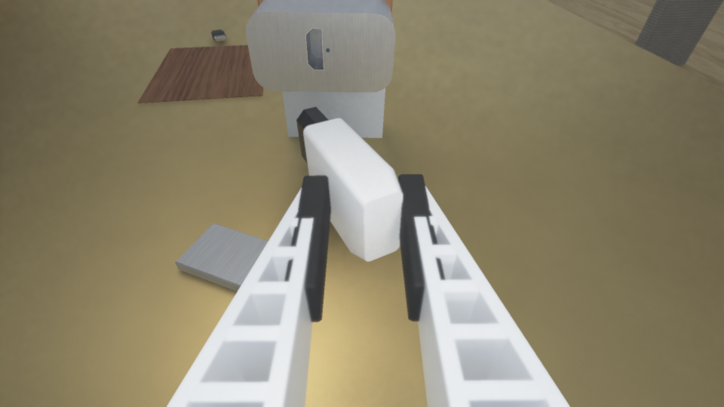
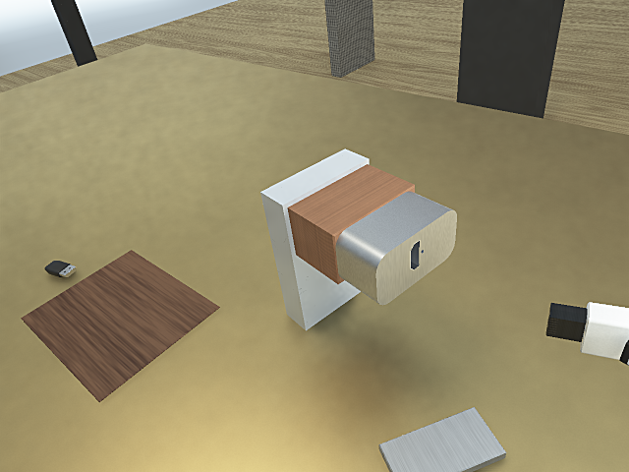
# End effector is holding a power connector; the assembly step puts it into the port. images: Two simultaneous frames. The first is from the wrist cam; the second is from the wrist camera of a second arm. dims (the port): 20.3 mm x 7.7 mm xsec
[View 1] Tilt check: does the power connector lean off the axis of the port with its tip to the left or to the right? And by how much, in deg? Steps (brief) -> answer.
Tip at [308, 135]
50 mm back along its center line: [380, 224]
If it were straight, that would be at [287, 247]
The difference has a component of 84.5 px to the right
At about 4.1 px/mm, that's 84.5 / 4.1 = 20.6 mm
Its back end leans asin(20.6 / 50) = 24° that way, so its tip points to the left
=> left, 24°

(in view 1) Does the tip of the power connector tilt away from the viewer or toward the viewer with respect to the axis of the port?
away

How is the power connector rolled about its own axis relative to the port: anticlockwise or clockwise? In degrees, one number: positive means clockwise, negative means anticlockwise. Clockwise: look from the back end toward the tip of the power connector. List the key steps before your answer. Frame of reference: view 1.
Across its tip, its midline runs from [298, 138] to [318, 133]
Matched to the port, that would run from [298, 137] to [318, 133]
So it's rolled about 2° anticlockwise
=> -2

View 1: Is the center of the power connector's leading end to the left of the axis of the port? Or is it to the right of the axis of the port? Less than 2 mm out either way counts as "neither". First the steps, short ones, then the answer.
Tip at [308, 135], port at [314, 49]
Gap along the axis ≈ 81.5 mm
Pushed straight in, it lands at [325, 49]
Its miss has a component of 10.2 px to the right
Scale that way ≈ 2.02 px/mm
Offset = 10.2 / 2.02 = 5.0 mm
=> right

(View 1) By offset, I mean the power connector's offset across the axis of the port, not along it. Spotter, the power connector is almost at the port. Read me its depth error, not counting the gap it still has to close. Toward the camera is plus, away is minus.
+1.8 mm

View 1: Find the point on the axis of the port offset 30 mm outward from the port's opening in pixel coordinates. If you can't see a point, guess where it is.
[308, 74]

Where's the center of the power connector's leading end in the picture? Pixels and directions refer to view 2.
[548, 321]

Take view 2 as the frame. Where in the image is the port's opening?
[415, 256]

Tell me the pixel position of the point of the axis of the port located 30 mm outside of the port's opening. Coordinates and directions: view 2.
[456, 279]

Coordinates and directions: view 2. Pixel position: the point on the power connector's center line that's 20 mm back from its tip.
[593, 329]

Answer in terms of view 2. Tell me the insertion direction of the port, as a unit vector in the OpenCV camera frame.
[-0.64, -0.40, 0.66]

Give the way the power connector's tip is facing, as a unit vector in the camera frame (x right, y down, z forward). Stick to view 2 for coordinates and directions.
[-0.90, -0.12, 0.42]

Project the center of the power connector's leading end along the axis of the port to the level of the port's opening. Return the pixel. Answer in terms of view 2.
[420, 251]

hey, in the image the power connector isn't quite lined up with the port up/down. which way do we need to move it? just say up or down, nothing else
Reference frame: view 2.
down

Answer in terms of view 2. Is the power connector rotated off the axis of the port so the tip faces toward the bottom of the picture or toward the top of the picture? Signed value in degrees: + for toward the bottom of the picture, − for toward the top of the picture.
21

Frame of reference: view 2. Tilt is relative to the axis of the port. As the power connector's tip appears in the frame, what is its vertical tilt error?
Tip tilted down

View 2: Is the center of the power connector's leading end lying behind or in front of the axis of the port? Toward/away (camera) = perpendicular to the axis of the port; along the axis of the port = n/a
behind
